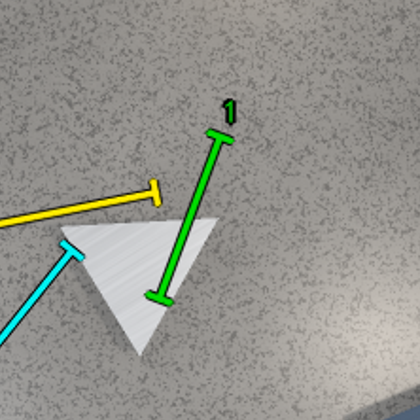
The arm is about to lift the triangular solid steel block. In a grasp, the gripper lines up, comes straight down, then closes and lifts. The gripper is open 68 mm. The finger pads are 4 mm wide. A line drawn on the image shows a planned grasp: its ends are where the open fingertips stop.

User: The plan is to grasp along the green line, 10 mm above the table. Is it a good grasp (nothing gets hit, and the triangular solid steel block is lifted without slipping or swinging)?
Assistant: No.
